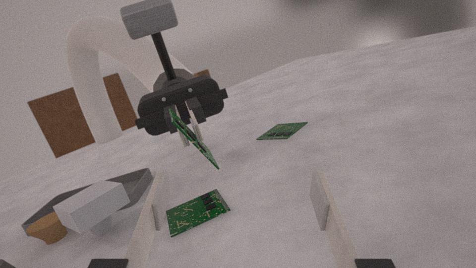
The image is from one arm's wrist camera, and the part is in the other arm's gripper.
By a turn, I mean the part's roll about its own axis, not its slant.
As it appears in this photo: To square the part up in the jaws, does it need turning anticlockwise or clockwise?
Clockwise
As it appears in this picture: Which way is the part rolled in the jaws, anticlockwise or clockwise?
Anticlockwise
